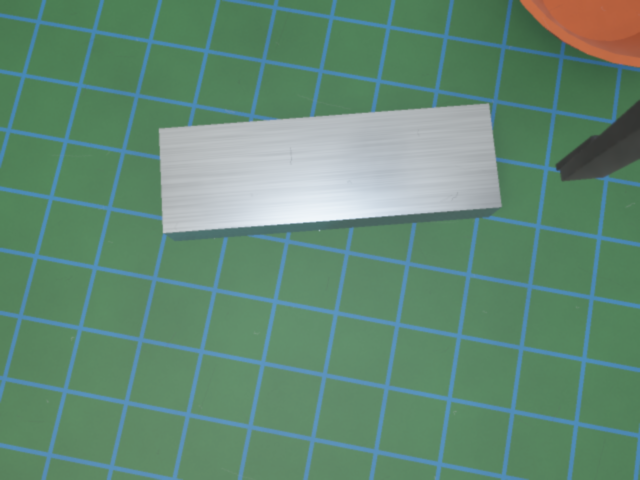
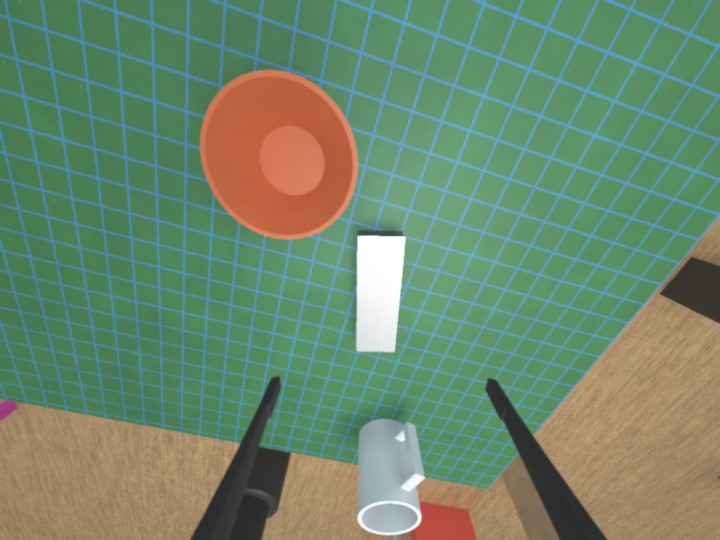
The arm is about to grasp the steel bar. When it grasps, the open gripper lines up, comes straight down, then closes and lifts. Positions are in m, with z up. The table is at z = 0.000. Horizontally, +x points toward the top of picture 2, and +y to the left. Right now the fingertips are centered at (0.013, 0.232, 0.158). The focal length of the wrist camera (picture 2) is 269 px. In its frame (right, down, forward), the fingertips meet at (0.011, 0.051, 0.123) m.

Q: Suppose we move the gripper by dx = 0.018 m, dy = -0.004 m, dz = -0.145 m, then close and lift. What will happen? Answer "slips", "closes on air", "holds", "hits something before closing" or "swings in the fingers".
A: swings in the fingers
